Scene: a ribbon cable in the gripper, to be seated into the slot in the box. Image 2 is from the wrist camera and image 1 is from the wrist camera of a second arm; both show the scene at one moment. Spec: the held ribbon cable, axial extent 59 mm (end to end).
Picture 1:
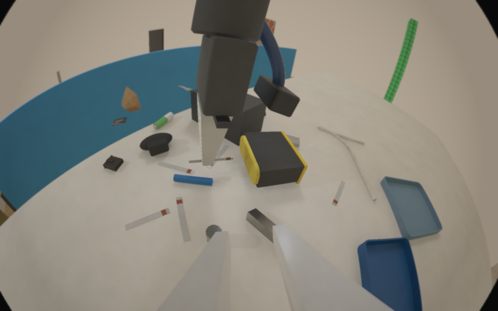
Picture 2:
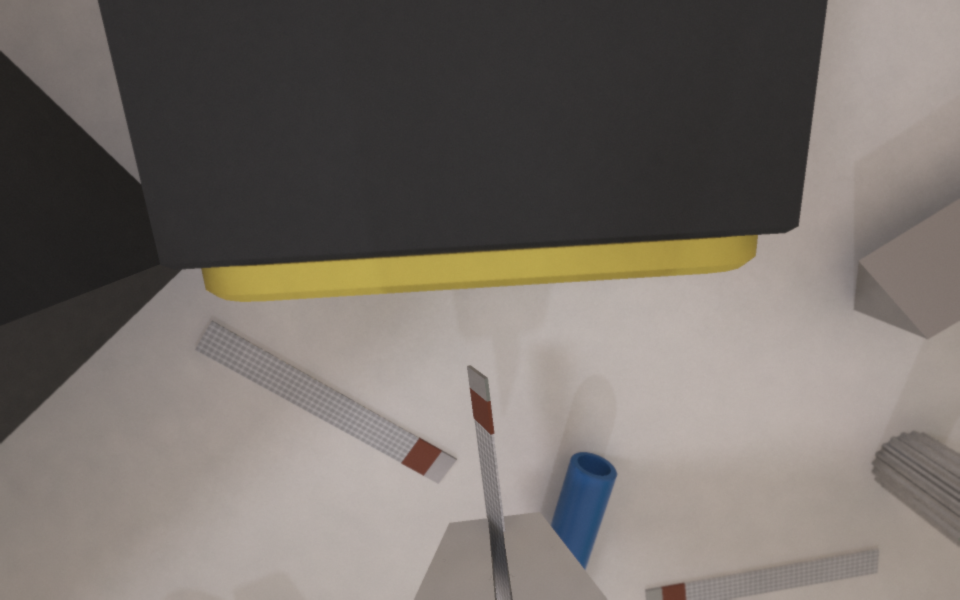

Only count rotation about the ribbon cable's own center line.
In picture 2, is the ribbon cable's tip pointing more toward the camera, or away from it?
toward
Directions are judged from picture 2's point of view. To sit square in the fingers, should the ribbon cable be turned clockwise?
yes
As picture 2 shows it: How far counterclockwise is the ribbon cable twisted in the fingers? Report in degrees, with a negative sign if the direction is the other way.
21
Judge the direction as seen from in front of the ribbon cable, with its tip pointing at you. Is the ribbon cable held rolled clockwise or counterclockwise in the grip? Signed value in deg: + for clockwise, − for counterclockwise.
-21
